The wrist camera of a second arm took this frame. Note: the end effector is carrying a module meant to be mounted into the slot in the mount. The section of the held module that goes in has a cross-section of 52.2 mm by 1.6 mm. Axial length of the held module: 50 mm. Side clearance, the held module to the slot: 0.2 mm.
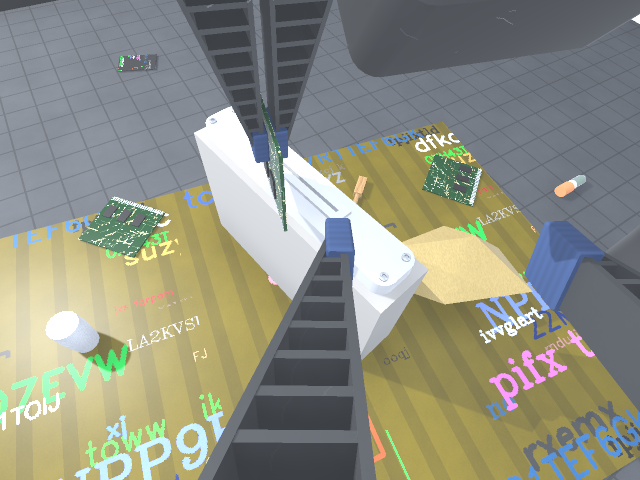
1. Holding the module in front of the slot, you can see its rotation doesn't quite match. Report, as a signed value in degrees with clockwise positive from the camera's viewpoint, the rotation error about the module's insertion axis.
+25 degrees

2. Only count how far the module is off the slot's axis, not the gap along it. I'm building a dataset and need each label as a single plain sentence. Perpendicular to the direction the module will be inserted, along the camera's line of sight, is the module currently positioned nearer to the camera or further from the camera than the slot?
It is positioned nearer to the camera.

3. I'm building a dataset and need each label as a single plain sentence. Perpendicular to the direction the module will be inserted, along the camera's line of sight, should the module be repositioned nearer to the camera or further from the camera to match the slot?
It should be repositioned further from the camera.

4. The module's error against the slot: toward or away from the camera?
Toward

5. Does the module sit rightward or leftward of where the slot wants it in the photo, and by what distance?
Leftward, 17.2 mm

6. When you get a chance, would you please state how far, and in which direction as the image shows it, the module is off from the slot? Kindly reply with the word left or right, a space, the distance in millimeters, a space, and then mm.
left 17.2 mm
